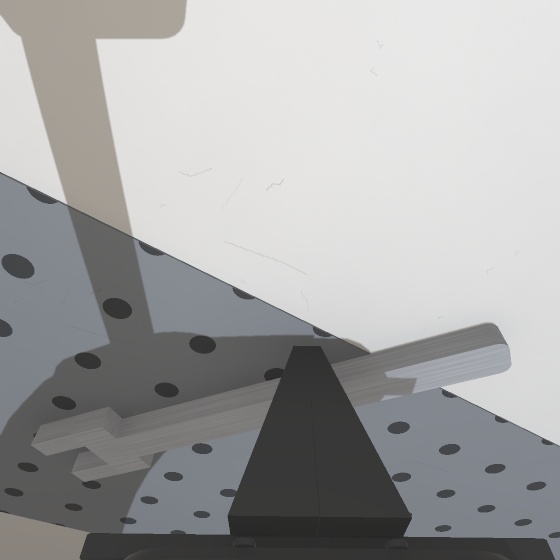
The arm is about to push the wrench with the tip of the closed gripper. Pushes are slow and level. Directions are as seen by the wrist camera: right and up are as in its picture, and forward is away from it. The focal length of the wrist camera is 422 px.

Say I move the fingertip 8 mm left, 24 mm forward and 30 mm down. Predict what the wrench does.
It slides, and turns clockwise by about 15° (seen from above).
